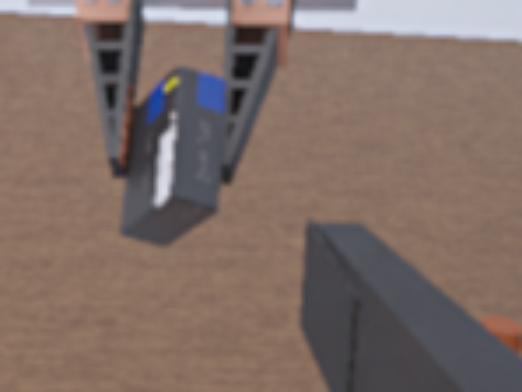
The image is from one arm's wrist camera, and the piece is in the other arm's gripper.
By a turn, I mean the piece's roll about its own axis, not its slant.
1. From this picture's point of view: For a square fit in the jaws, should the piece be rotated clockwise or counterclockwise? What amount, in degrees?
Counterclockwise, 30 deg
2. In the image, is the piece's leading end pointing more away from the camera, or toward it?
Toward
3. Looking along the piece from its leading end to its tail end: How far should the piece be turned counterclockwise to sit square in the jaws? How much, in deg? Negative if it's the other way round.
30
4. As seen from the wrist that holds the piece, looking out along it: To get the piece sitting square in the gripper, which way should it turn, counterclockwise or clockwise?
Clockwise
